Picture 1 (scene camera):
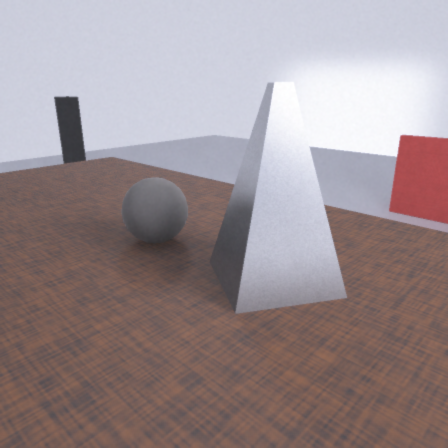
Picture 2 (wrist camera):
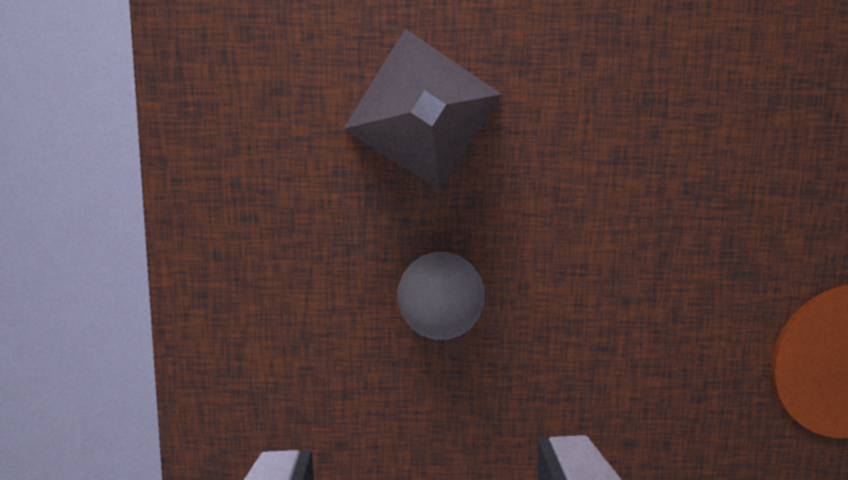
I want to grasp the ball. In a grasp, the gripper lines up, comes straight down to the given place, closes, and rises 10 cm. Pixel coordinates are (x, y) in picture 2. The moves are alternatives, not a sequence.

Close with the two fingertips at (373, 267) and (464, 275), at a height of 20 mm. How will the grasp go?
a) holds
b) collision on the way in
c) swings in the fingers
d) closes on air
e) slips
b

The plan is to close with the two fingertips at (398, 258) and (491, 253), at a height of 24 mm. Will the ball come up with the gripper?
No.

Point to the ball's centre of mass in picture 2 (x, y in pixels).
(440, 295)
